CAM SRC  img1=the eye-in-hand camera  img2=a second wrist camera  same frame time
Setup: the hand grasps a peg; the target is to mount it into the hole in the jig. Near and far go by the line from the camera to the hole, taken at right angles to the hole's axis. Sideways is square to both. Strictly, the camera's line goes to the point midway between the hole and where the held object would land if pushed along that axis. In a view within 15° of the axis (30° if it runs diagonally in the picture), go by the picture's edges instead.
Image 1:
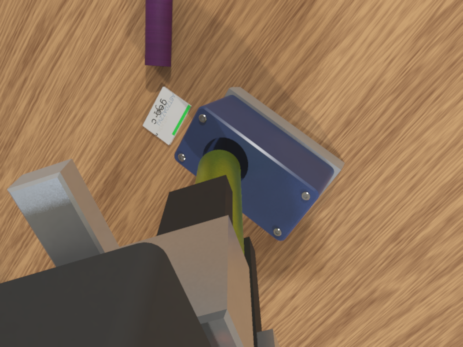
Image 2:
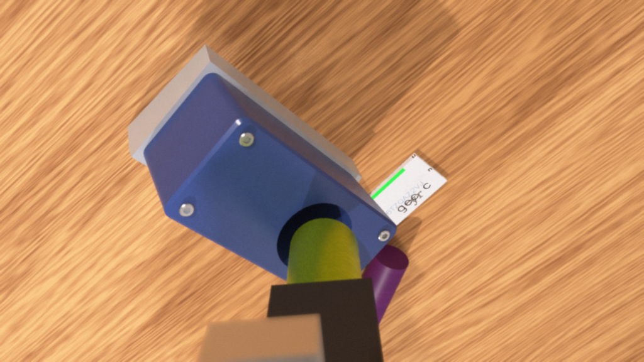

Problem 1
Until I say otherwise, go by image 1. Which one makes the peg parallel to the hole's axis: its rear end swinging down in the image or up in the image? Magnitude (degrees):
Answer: up, 18 degrees

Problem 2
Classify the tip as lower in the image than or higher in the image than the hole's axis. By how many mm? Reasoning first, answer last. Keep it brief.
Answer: Tip at [219, 169], hole at [224, 161]
Gap along the axis ≈ 8.6 mm
Pushed straight in, it lands at [226, 164]
Its miss has a component of 2.9 px down in the image
Scale that way ≈ 1.87 px/mm
Offset = 2.9 / 1.87 = 1.6 mm
Answer: lower, 1.6 mm

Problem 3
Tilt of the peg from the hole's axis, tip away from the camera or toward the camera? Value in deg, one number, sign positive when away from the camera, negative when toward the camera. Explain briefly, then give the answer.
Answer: Tip at [219, 169]
10 mm back along its center line: [218, 177]
If it were straight, that would be at [210, 175]
The difference has a component of 4.6 px toward the camera
At about 1.67 px/mm, that's 4.6 / 1.67 = 2.8 mm
Its rear end leans asin(2.8 / 10) = 16° that way, so its tip points away from the camera
Answer: 16
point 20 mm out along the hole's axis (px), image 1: [207, 173]
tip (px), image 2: [324, 249]
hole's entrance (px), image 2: [315, 237]
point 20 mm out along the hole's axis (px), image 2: [339, 273]
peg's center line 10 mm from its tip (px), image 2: [324, 264]
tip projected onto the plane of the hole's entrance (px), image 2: [314, 234]

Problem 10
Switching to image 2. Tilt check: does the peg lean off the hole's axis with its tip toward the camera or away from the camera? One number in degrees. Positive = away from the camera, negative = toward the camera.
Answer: 20

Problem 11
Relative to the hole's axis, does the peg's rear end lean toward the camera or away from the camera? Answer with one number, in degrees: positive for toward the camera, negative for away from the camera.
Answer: 20
